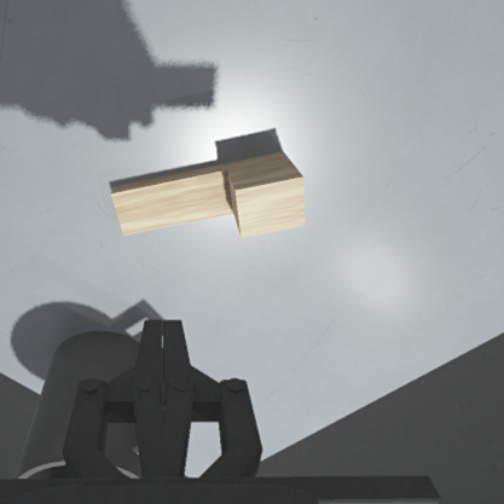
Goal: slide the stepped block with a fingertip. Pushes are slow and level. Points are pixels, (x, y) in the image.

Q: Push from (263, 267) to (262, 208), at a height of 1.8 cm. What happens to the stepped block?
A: It slides, and turns counterclockwise by about 10° (seen from above).
